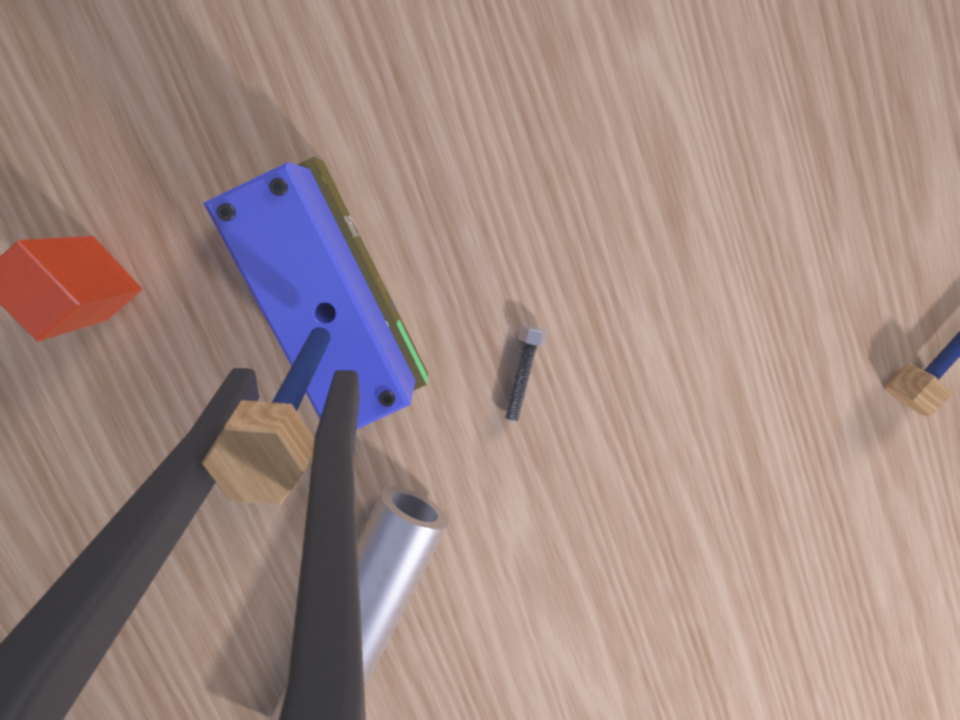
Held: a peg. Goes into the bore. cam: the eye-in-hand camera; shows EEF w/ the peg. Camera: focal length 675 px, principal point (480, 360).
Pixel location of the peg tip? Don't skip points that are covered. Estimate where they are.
(320, 336)
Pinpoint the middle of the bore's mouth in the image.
(324, 313)
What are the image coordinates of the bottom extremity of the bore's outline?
(325, 323)
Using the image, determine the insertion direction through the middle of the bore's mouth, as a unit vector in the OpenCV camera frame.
[-0.05, -0.21, 0.98]
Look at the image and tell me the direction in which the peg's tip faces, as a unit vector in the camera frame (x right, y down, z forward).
[-0.01, -0.42, 0.91]
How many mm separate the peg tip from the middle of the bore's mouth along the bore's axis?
Can't tell exactly when looking along the axis: about 3 to 25 mm. A side view would settle it.
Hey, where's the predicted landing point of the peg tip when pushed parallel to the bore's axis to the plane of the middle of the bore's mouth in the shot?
(325, 332)
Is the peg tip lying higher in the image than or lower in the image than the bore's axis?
lower
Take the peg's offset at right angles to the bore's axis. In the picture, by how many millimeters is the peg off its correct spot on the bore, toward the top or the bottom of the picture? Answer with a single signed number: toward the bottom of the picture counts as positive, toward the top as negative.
+5.9 mm
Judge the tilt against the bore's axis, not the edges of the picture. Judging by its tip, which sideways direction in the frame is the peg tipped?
Right
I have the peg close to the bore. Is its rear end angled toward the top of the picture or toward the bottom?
Bottom
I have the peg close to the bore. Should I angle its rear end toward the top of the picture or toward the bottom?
Top
